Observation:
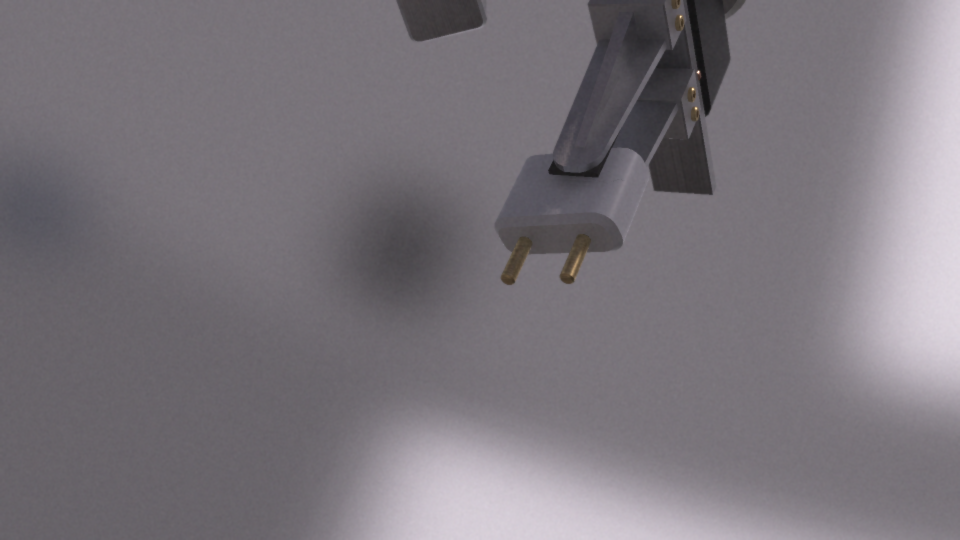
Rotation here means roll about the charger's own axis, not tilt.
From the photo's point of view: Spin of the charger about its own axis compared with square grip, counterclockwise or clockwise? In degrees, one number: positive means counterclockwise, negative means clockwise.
10
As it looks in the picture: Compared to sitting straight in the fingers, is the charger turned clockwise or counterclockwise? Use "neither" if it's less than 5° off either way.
counterclockwise
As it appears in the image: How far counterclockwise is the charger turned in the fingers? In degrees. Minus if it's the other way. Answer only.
10
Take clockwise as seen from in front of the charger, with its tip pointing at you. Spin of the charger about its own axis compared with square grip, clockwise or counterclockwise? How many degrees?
counterclockwise, 10°
